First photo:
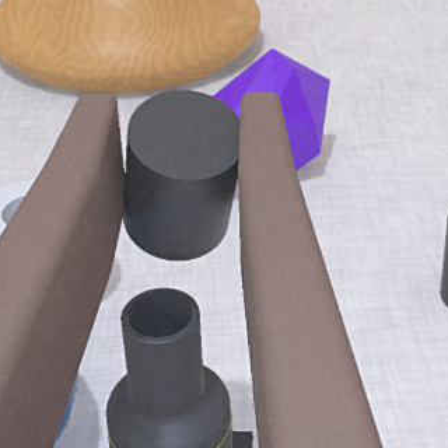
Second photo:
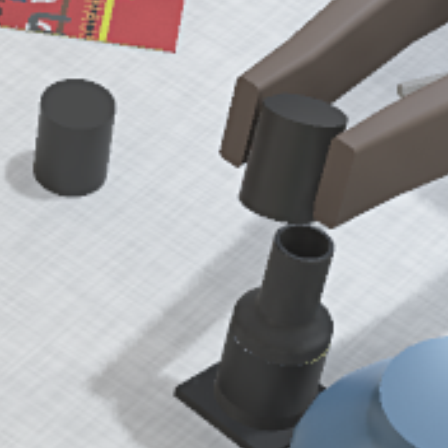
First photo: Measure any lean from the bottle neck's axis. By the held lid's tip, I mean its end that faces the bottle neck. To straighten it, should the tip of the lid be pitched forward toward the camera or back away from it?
The tip should be pitched forward toward the camera.
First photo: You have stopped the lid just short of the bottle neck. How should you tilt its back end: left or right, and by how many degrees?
Left, 6.3°
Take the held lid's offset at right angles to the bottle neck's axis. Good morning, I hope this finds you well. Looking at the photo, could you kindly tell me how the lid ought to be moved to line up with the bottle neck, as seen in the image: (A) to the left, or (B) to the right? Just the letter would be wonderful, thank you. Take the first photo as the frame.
A
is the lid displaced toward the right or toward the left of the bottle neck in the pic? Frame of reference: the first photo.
toward the right
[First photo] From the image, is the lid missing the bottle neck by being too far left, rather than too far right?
No
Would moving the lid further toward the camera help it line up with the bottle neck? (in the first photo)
Yes
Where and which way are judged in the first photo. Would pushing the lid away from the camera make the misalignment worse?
Yes
